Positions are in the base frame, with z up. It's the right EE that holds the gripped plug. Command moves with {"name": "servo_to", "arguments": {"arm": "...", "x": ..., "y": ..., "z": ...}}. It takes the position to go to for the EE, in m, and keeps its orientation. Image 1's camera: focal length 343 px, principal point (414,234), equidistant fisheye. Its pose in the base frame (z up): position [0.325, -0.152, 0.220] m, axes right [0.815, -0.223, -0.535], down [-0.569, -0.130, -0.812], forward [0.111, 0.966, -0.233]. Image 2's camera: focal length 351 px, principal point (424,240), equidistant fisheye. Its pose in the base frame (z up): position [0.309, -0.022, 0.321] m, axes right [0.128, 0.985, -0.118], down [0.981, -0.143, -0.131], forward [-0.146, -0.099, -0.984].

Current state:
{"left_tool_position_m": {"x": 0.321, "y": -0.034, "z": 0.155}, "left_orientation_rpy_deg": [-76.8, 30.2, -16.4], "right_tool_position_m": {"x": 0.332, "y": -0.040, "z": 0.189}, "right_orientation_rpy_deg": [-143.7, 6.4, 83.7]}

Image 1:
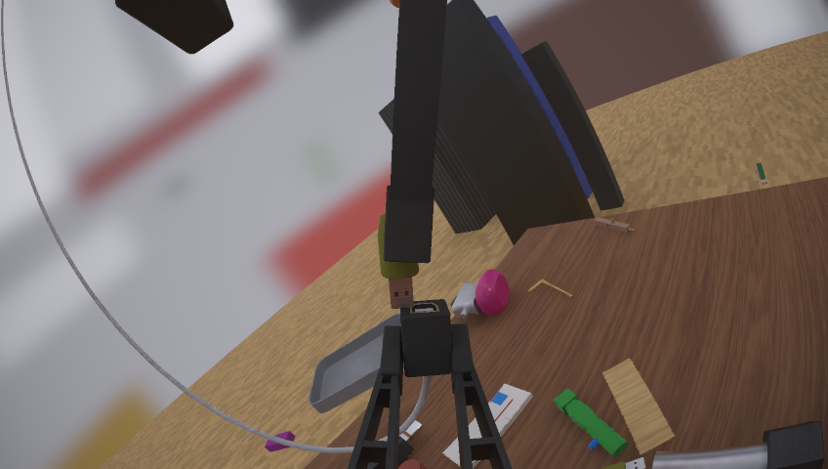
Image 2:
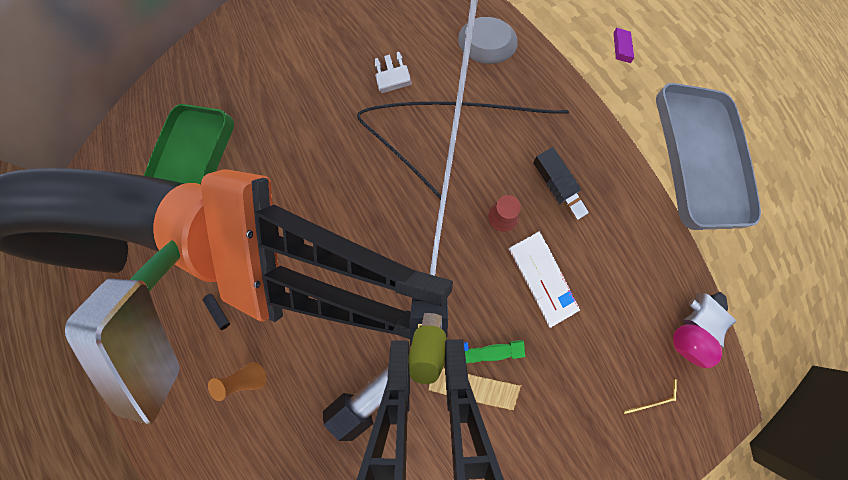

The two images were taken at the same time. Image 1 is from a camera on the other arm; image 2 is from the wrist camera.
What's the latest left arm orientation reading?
[-76.8, 30.2, -16.4]

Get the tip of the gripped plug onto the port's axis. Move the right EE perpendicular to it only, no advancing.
{"name": "servo_to", "arguments": {"arm": "right", "x": 0.338, "y": -0.043, "z": 0.185}}
